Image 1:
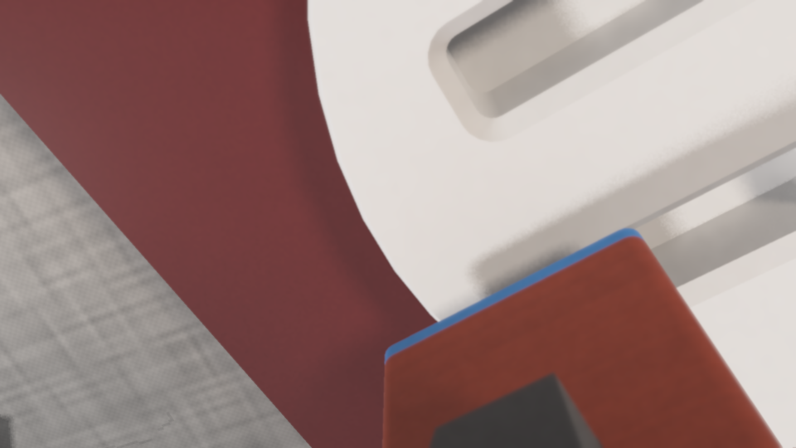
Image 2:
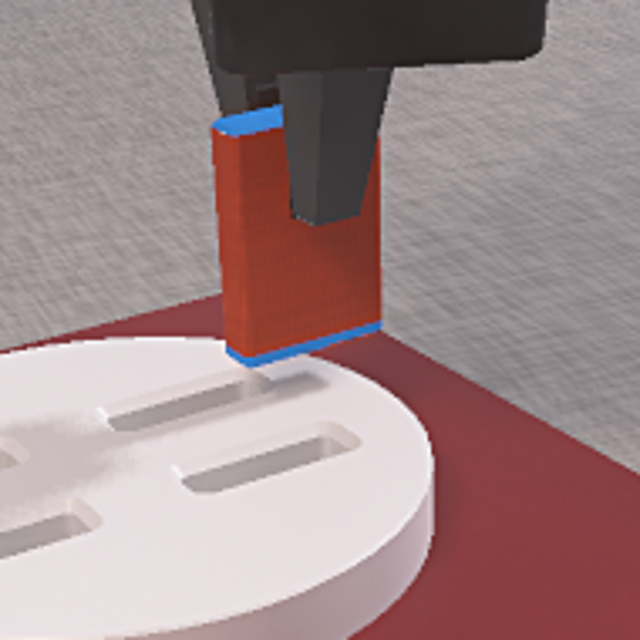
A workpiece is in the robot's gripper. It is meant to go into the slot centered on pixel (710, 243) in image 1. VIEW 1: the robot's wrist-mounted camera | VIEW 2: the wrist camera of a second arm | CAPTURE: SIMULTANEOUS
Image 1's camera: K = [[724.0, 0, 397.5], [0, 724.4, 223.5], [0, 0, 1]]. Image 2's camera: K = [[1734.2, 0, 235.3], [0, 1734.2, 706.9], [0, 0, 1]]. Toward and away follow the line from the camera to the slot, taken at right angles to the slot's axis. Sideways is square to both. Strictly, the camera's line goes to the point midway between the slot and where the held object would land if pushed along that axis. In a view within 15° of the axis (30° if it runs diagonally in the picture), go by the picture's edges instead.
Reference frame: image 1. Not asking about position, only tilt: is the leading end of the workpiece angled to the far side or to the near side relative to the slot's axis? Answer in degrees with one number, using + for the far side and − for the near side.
0
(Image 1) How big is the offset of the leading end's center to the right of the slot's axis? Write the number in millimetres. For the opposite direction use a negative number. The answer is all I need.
-22
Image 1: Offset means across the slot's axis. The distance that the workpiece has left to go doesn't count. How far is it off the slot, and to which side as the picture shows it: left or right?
22 mm to the left
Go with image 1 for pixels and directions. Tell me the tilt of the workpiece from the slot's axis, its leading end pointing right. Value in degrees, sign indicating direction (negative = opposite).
0
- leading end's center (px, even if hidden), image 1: (520,318)
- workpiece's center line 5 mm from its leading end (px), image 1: (527,345)
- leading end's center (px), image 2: (304,343)
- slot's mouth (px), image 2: (185,398)
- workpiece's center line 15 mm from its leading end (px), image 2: (301,267)
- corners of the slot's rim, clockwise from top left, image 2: (100,410), (243,370), (269,387), (124,428)
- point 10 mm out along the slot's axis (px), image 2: (181,349)
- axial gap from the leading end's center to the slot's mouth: 8 mm
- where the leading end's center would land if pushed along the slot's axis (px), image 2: (306,383)
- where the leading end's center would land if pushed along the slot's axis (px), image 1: (510,280)
